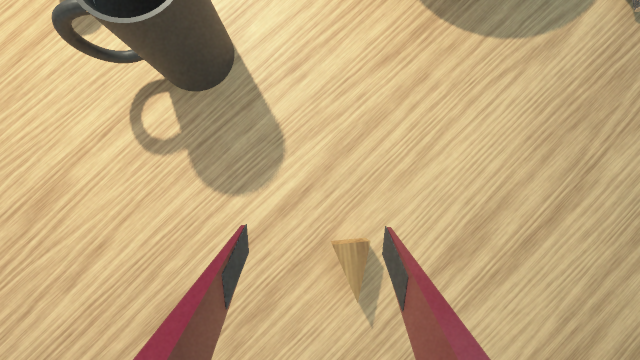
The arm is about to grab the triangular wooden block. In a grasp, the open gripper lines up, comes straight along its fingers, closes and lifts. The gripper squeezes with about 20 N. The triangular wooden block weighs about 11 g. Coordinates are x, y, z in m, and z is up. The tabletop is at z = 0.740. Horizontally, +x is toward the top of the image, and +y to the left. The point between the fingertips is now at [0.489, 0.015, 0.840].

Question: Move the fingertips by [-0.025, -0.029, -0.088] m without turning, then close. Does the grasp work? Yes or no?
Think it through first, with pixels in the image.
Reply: Open fingertips: [306, 256] and [394, 257]
Their height above the table: 0.012 m
Way in: clear.
The fingers overlap it by 0.019 m from their tips.
Width at the pads: 0.026 m
Once gripped, the pads press on it about 20° from head-on.
Weight: about 11 g
Center of mass: [351, 259]
The pads can hold that.
Answer: Yes
